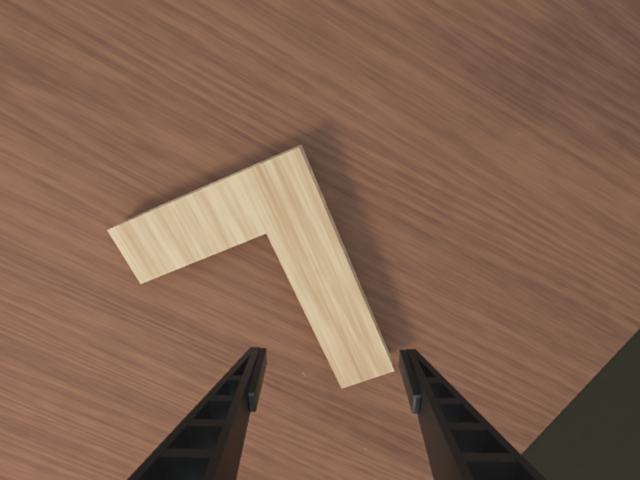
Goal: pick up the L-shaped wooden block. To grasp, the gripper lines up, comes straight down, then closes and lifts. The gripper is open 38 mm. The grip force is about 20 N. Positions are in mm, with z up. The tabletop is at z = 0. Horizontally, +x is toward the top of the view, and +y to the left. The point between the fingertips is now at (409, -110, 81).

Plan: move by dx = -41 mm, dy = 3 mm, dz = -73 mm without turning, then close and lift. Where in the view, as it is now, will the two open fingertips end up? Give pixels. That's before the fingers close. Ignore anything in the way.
(284, 337) and (360, 338)

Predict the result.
A finger hits the L-shaped wooden block on the way in.
